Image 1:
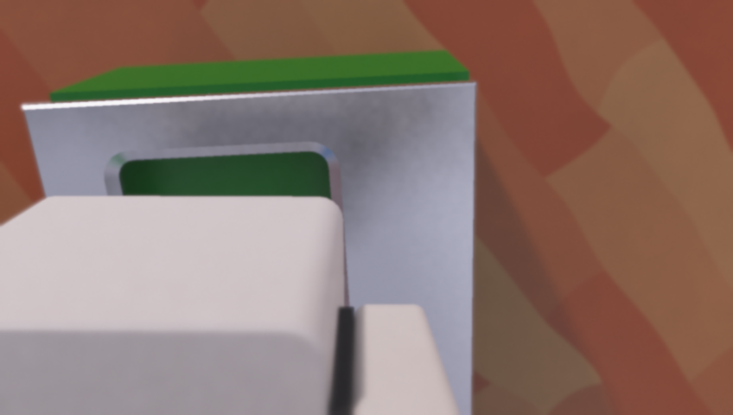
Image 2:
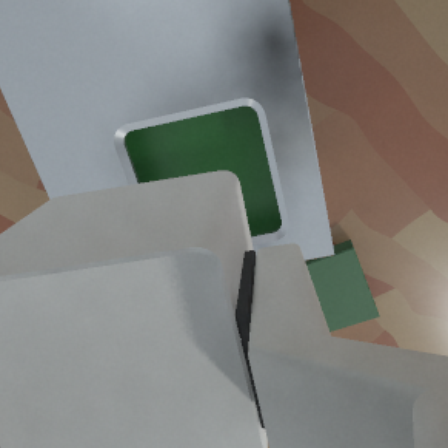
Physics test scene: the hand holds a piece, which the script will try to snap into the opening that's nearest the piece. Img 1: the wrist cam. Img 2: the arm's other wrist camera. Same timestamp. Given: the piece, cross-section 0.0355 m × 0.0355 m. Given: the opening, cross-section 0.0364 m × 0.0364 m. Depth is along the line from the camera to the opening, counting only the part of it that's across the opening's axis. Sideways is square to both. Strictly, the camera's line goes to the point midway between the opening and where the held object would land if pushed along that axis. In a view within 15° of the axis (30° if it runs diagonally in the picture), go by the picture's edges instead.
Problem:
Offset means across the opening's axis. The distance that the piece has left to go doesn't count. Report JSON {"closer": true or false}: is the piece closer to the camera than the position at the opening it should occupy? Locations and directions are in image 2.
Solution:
{"closer": false}
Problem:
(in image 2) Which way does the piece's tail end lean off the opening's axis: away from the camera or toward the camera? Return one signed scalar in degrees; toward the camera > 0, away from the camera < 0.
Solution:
-1
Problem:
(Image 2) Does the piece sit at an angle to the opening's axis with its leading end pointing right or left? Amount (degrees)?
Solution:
Left, 1°
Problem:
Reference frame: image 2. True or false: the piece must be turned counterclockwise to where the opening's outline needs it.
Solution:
True
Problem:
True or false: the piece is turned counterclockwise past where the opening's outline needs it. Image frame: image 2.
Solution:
False
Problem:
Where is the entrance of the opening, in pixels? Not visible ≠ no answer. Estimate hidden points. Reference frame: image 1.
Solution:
(233, 255)
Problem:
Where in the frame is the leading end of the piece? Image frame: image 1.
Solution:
(201, 331)
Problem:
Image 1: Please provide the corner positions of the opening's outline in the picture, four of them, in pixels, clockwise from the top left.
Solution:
(112, 163), (327, 152), (341, 338), (150, 346)
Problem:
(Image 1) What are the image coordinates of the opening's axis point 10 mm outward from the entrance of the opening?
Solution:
(220, 281)
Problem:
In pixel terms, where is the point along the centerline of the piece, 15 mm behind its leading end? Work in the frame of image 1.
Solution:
(162, 408)
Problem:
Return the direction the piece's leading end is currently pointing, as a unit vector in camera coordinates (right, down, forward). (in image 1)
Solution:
[0.01, -0.33, 0.94]
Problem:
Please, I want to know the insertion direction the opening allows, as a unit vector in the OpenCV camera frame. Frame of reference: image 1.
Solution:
[0.00, -0.35, 0.94]
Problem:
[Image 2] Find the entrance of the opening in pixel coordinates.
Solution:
(205, 185)
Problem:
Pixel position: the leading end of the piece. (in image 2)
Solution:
(165, 268)
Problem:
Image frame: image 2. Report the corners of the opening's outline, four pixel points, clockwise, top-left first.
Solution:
(118, 134), (255, 103), (284, 232), (161, 256)
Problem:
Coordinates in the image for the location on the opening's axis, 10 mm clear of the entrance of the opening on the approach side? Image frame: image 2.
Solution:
(198, 198)
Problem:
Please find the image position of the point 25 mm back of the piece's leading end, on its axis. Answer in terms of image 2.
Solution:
(119, 366)
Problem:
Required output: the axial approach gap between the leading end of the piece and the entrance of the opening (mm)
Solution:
33.7 mm
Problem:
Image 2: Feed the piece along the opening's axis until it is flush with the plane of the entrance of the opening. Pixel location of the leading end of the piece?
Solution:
(197, 206)
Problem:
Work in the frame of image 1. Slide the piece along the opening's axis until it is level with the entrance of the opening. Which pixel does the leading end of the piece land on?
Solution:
(250, 227)
